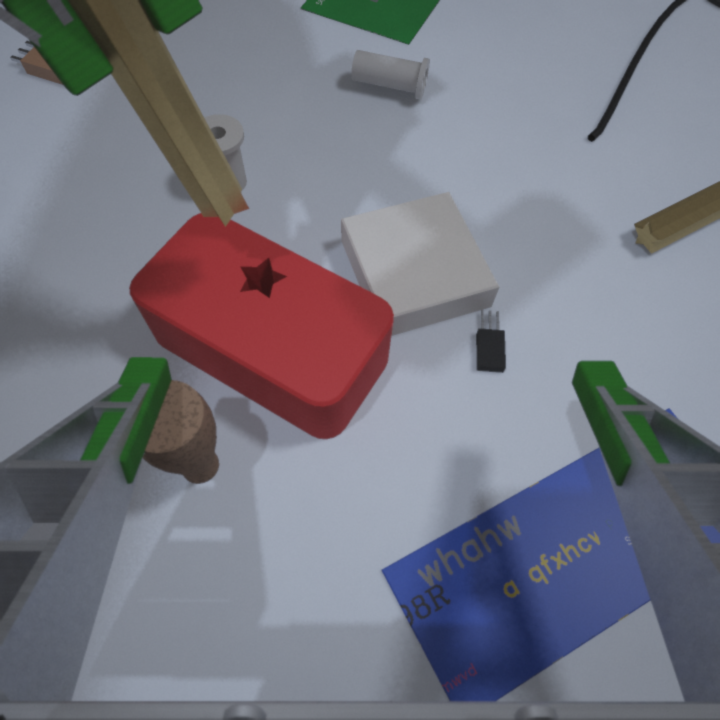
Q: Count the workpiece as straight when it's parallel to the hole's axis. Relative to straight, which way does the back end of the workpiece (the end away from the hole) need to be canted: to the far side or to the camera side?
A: Camera side
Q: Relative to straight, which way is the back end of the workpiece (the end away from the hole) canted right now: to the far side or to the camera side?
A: Far side
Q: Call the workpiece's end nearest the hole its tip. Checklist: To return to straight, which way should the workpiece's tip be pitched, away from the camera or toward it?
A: The tip should be pitched 4° away from the camera.
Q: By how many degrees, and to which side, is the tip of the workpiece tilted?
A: 12° to the right
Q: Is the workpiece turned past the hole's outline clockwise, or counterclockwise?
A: clockwise
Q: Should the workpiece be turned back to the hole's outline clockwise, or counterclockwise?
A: counterclockwise
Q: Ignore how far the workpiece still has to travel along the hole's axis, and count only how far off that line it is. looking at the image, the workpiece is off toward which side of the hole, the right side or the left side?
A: the left side
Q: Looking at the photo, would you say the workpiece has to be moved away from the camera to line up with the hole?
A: No
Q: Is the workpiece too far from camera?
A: Yes
